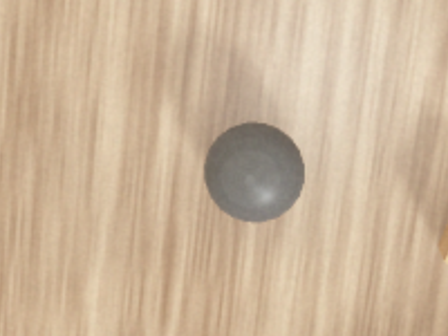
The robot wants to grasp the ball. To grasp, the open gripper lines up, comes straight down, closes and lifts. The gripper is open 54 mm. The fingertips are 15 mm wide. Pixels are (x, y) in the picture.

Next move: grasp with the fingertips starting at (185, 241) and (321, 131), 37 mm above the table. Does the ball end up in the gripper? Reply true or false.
false
